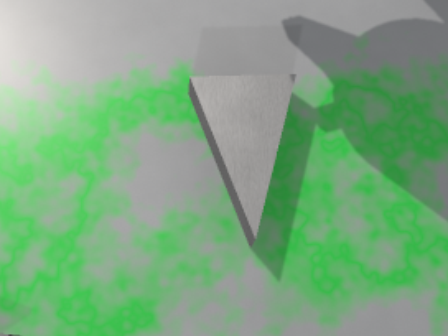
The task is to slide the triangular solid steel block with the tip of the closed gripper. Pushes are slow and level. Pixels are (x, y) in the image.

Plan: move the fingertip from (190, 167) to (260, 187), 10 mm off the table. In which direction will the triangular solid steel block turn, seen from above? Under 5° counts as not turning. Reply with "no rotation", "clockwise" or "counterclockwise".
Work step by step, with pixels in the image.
In the image, it goes mostly right.
The center of mass is at (244, 134).
The push's line passes below the center of mass.
Pushing right, below the center of mass, turns it counterclockwise.
Answer: counterclockwise
